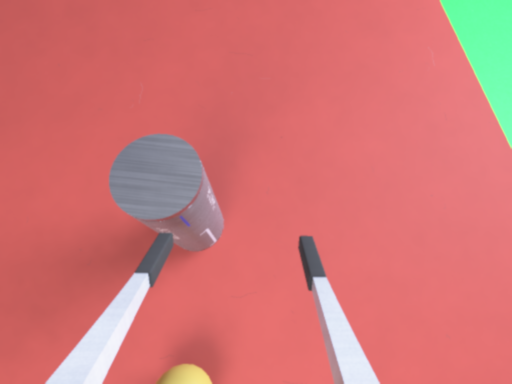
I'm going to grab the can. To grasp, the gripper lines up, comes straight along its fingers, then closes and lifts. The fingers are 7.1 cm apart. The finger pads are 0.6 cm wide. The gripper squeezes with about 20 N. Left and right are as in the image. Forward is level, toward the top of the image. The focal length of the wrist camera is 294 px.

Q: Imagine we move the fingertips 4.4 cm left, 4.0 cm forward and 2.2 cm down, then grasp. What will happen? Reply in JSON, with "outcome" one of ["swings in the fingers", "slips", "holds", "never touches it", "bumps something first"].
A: {"outcome": "holds"}

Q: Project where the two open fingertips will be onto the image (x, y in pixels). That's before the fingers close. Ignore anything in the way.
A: [122, 185] and [227, 187]

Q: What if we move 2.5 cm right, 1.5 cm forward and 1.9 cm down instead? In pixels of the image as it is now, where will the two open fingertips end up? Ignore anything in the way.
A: [221, 221] and [331, 223]

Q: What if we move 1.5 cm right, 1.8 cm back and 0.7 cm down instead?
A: [199, 273] and [323, 276]
